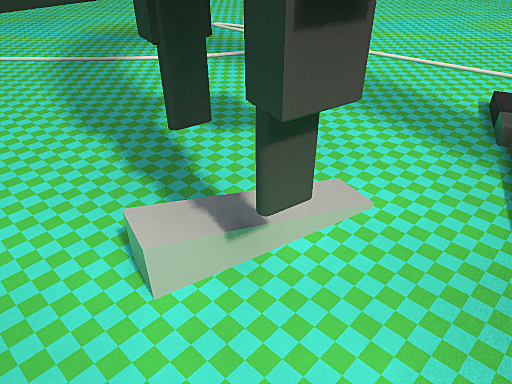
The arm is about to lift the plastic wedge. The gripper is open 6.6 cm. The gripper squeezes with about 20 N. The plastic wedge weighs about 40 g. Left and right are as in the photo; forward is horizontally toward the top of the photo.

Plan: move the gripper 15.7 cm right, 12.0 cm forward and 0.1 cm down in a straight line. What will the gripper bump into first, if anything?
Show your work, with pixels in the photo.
Path of the gripper's tip: (229, 157) to (485, 65)
Height above the table: 4.4 cm to 4.3 cm
Nothing is in the way.
Answer: Nothing
